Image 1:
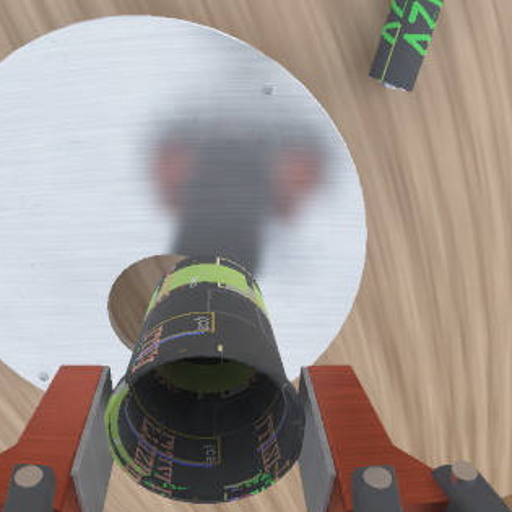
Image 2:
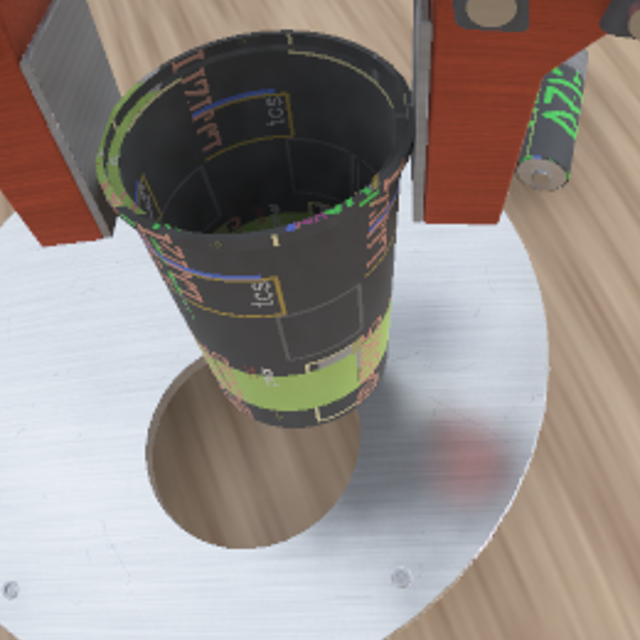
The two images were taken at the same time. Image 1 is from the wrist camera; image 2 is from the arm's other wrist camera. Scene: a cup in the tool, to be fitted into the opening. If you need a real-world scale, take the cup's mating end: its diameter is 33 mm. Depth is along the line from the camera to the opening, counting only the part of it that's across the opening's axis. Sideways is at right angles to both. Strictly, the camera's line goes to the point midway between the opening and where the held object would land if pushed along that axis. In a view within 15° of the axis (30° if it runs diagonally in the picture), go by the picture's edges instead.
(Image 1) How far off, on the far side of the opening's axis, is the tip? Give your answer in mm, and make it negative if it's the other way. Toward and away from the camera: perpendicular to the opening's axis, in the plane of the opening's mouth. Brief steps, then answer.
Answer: Image 1: tip at [207, 306], opening at [173, 314]
Image 2: tip at [300, 349], opening at [249, 439]
Let g be the gap along the axis, d the offset away from image 1's camera, and s the offset to the right in image 1
s ≈ 10.2 mm
In image 1 it looks -4.8 mm out along the axis: 0.56 g + 0.83 d - 0.04 s = -4.8
In image 2 it looks 7.5 mm out along the axis: 0.4 g - 0.6 d - 0.69 s = 7.5
Solving: g = 14.1 mm, d = -14.8 mm
Answer: -14.8

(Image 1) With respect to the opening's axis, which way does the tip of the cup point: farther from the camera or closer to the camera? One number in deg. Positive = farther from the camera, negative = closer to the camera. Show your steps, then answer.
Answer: If it were straight, the cup would be seen about 33° from end-on
It's seen about 27° from end-on
Its tail end leans 33 - 27 = 6° closer to the camera, so its tip points farther from the camera
Answer: 6

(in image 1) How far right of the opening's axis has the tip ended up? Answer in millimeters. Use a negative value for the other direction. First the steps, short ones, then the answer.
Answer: Tip at [207, 306], opening at [173, 314]
Gap along the axis ≈ 14.1 mm
Pushed straight in, it lands at [210, 283]
Its miss has a component of 30.9 px right
Scale that way ≈ 3.04 px/mm
Offset = 30.9 / 3.04 = 10.2 mm
Answer: 10.2
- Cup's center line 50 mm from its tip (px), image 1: [205, 412]
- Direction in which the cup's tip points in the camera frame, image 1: [0.00, -0.50, 0.86]
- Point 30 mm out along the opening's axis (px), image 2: [205, 383]
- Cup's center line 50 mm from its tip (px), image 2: [261, 162]
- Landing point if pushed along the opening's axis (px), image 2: [312, 378]

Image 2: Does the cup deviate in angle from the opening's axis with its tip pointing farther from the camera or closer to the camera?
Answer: Closer

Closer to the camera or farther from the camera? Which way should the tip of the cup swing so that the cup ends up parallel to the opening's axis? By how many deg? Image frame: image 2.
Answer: Farther, 3°
